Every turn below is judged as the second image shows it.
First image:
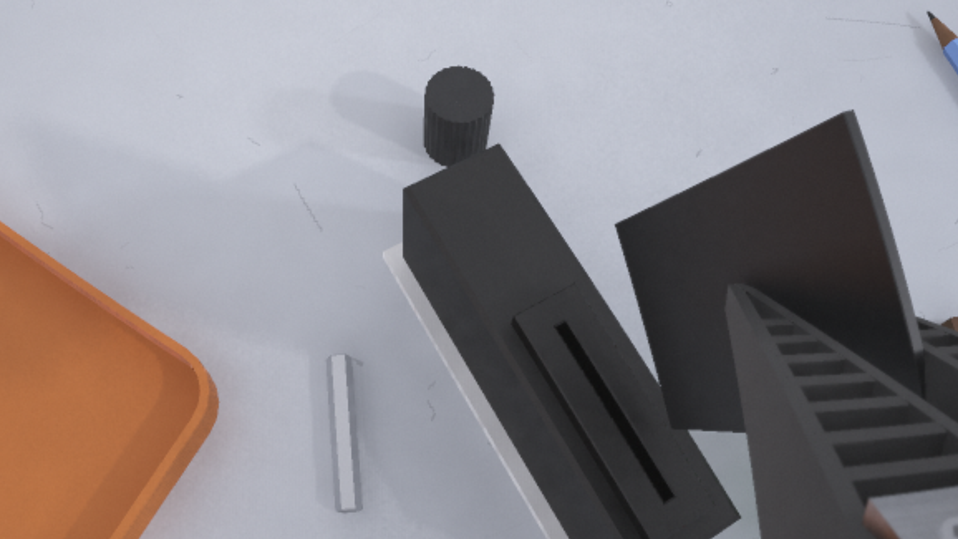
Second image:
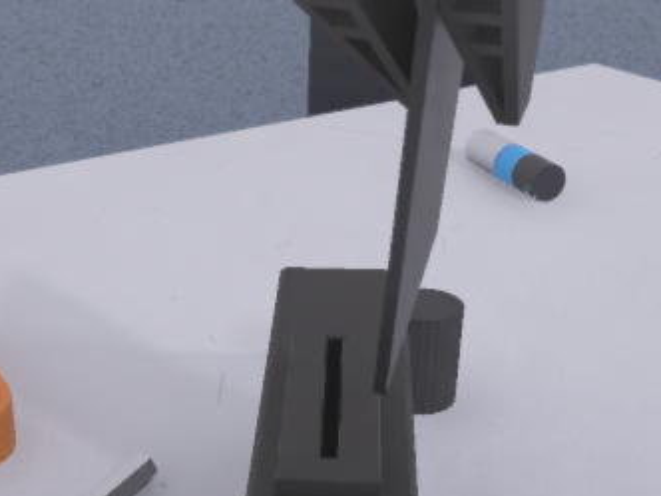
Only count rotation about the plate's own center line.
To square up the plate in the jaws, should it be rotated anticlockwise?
no
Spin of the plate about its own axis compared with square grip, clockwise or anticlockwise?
anticlockwise
